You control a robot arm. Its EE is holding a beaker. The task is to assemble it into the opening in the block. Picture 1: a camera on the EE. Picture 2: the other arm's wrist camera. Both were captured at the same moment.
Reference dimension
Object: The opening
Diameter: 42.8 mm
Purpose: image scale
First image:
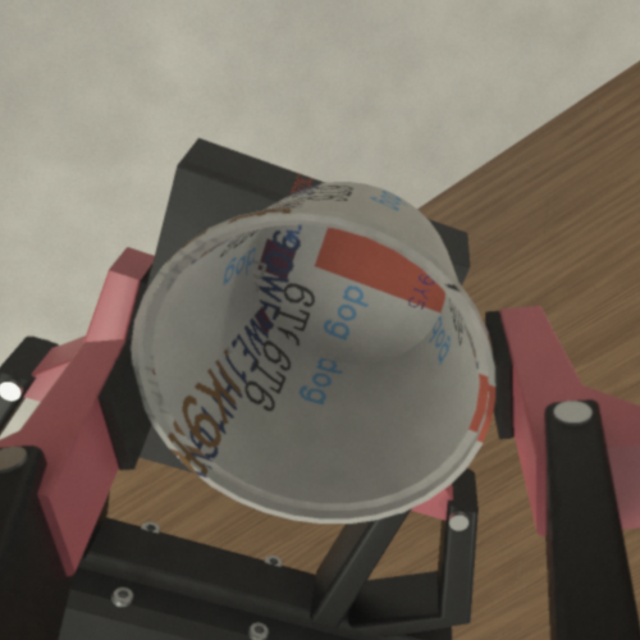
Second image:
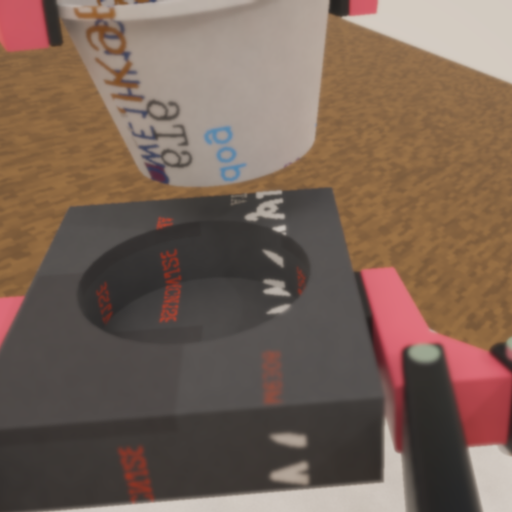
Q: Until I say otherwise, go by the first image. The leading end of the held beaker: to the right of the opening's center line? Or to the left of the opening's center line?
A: Right
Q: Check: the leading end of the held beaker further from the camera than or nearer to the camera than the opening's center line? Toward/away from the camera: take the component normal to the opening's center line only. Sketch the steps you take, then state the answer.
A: The first image: leading end at [350, 278], opening at [283, 358]
The second image: leading end at [226, 145], opening at [195, 273]
Let g be the gap along the axis, d the offset away from the first image's camera, and s the offset to the right in the first image
s ≈ 8.9 mm
In the first image it looks -17.4 mm out along the axis: 0.54 g + 0.84 d - 0.04 s = -17.4
In the second image it looks 25.8 mm out along the axis: 0.86 g - 0.51 d - 0.03 s = 25.8
Solving: g = 13.2 mm, d = -28.8 mm
=> Nearer
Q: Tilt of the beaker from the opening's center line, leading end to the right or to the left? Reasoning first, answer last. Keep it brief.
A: Leading end at [350, 278]
30 mm back along its center line: [319, 364]
If it were straight, that would be at [333, 364]
The difference has a component of 13.8 px to the left
At about 6.5 px/mm, that's 13.8 / 6.5 = 2.1 mm
Its back end leans asin(2.1 / 30) = 4° that way, so its leading end points to the right
=> Right
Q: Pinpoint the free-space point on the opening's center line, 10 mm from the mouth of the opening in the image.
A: [275, 384]
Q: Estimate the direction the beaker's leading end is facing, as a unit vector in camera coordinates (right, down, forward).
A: [0.08, -0.48, 0.87]
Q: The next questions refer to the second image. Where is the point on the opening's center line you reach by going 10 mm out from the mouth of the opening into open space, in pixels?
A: [188, 225]
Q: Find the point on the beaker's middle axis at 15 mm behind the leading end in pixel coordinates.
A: [213, 77]
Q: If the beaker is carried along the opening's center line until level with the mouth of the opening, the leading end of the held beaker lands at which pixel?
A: [232, 201]
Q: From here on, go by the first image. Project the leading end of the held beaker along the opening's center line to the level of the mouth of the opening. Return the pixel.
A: [356, 249]
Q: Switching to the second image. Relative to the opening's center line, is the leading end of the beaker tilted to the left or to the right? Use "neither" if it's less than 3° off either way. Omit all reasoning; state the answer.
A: Right
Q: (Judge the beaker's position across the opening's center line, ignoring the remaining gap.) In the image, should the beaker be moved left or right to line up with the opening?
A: Left
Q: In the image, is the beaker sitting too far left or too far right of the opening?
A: Right
